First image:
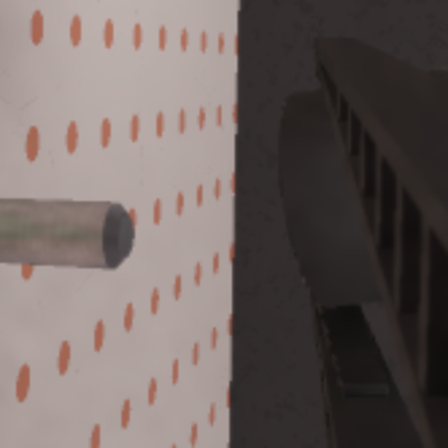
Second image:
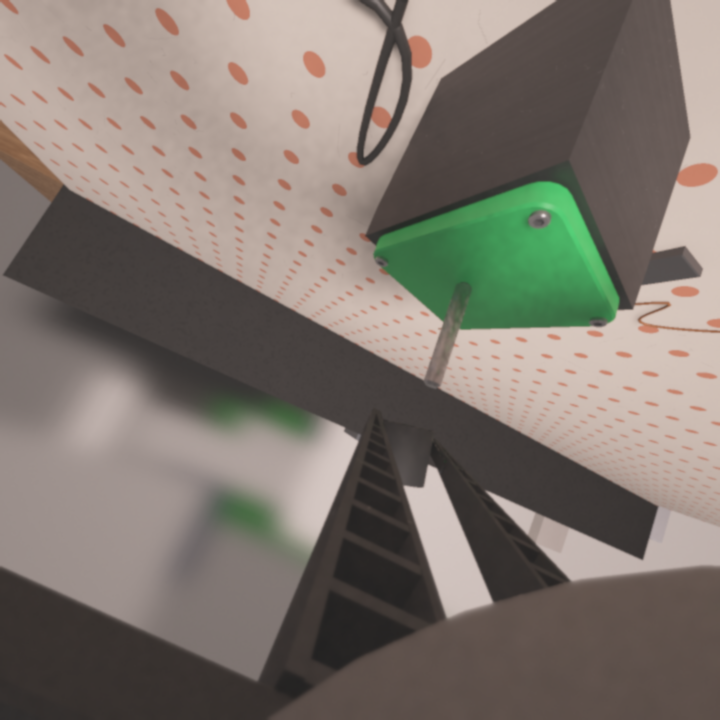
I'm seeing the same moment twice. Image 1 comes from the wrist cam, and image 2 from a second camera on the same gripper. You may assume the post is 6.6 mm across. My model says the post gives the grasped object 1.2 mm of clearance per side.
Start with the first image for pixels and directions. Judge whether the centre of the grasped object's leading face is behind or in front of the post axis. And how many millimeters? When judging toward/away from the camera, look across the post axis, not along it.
13.3 mm behind
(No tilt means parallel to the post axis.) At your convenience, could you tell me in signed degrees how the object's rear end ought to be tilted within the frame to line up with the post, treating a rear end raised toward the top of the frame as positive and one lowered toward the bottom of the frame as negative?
-9°
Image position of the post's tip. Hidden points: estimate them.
(126, 236)
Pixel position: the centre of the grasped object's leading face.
(309, 197)
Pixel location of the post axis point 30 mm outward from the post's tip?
(429, 250)
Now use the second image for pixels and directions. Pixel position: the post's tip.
(431, 386)
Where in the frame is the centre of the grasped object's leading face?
(406, 424)
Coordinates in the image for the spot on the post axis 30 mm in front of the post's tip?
(405, 465)
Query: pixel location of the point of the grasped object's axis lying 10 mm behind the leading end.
(401, 450)
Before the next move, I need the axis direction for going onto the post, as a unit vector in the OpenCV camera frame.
[0.35, -0.91, 0.23]
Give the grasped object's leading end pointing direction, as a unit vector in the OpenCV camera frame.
[0.22, -0.96, 0.17]
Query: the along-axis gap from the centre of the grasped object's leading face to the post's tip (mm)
15.3
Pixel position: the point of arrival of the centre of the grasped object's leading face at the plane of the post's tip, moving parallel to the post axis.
(418, 389)
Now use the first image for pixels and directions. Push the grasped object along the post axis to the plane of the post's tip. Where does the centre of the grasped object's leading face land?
(174, 193)
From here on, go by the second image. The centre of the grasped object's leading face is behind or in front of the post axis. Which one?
Behind
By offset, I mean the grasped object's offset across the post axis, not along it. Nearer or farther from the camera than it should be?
farther
